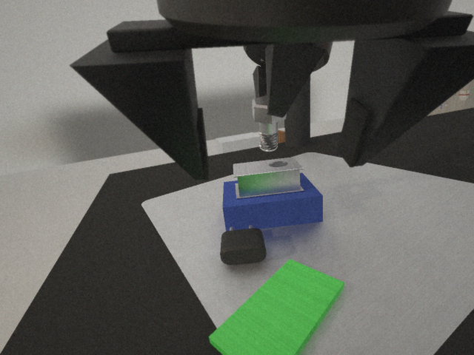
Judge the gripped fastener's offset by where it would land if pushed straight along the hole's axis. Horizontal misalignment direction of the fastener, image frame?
left
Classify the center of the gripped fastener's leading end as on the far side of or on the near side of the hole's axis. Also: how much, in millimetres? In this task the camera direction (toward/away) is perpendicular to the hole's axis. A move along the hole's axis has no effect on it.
Can't tell exactly from this view: probably between 8.0 mm to the near side and 8.0 mm to the far side. I'd look again from closer, or from another side.
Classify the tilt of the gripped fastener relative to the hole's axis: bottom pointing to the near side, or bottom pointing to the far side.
Far side
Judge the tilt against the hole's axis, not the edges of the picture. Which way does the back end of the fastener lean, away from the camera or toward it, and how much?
Toward the camera, 16.5 degrees.
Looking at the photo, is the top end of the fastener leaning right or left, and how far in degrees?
Right, 4.2°
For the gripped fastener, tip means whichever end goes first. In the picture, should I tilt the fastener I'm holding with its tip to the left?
No
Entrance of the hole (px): [278, 164]
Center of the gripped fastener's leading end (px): [268, 147]
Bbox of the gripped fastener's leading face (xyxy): [260, 143, 276, 151]
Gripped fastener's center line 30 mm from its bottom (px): [268, 121]
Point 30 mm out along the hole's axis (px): [276, 137]
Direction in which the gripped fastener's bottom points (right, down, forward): [0.07, 0.80, 0.59]
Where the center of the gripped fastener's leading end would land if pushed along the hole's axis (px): [269, 163]
